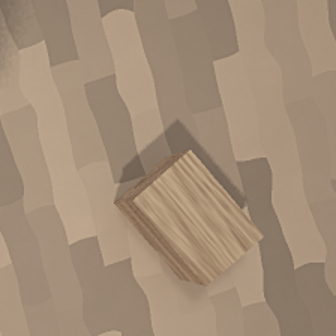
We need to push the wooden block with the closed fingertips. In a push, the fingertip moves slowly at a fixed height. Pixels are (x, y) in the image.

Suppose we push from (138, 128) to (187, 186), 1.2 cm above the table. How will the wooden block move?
It slides, and turns clockwise by about 25° (seen from above).
